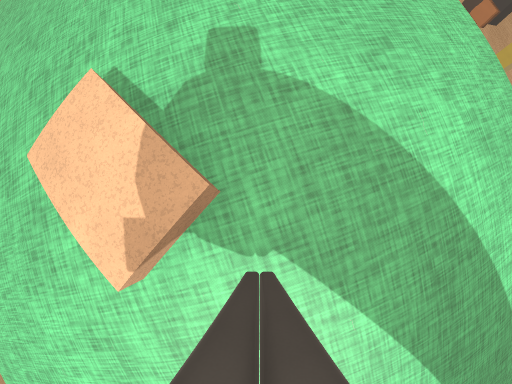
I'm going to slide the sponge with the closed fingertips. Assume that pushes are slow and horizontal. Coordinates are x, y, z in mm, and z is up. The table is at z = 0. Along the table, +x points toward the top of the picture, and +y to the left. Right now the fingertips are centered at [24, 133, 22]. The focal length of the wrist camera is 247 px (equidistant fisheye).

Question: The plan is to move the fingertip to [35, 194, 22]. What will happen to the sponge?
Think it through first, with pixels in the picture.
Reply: The push goes from [259, 280] to [127, 249].
In the picture, it goes mostly left.
The center of mass is at [108, 171]. Projected to the push's height, it's at [100, 168].
The push's line passes below the center of mass.
Pushing left, below the center of mass, turns it clockwise.
Answer: It slides, and turns clockwise by about 10° (seen from above).

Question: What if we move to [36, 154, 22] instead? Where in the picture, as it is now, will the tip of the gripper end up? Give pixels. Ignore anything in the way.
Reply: [210, 253]

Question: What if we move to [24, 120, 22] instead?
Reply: [291, 280]

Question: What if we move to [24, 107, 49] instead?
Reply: [340, 298]

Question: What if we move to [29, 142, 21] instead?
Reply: [240, 268]
